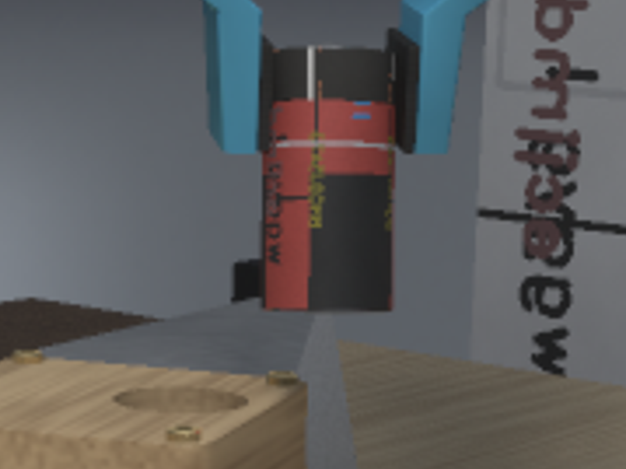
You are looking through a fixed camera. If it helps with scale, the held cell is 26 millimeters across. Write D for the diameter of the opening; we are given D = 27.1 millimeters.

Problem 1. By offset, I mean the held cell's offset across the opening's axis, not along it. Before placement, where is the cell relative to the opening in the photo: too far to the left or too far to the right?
It's too far to the right.

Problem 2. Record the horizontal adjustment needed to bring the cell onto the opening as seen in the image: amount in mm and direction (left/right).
28 mm left

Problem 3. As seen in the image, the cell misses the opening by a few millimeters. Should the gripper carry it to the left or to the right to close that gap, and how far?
To the left, 28 mm

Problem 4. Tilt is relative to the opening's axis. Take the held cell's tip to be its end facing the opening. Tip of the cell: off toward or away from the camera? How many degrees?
Toward, 10°

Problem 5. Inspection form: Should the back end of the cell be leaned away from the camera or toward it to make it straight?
The back end should be leaned 10° toward the camera.
